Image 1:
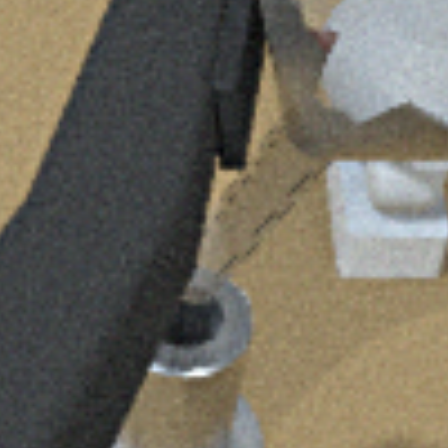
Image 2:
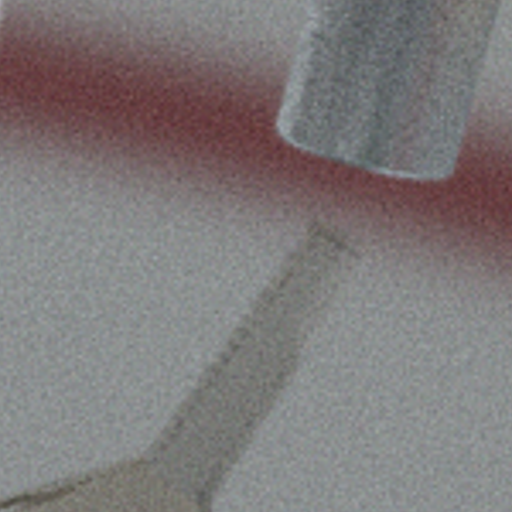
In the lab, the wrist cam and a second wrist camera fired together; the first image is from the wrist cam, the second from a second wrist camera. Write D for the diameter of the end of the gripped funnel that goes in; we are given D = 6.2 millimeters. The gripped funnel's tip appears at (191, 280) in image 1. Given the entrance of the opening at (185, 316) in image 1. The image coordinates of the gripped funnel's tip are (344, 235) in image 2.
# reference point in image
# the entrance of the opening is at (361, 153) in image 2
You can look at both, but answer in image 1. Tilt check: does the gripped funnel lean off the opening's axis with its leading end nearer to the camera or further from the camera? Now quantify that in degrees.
further, 3 deg
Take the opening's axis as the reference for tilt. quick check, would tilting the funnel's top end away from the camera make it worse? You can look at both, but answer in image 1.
no
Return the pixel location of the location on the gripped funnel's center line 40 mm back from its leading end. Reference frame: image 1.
(408, 14)
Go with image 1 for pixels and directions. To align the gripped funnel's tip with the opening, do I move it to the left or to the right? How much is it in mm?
0.0 mm
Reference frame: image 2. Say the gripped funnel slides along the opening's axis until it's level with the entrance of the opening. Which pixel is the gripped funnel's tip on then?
(365, 157)
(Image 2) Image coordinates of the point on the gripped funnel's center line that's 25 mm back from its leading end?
(167, 491)
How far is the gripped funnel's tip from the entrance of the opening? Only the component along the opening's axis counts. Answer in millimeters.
6.4 mm
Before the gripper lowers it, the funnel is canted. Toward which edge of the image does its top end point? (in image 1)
Right
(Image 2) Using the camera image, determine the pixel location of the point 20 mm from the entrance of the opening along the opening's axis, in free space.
(297, 389)
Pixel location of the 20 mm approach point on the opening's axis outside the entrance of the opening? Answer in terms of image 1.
(211, 168)
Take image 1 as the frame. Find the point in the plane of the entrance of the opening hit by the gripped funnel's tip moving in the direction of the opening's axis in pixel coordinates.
(183, 326)
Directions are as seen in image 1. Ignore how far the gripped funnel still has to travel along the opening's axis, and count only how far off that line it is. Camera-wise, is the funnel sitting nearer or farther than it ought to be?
nearer
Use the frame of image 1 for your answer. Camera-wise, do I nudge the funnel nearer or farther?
farther
